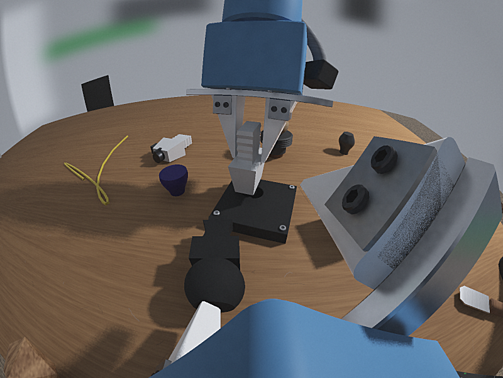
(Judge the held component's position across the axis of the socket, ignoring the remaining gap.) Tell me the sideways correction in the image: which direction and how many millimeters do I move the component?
Right, 5.6 mm
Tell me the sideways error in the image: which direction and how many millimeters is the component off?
Left, 5.6 mm
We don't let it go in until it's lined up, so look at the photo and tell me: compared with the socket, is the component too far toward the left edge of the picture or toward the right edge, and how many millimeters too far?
Toward the left edge, 5.6 mm
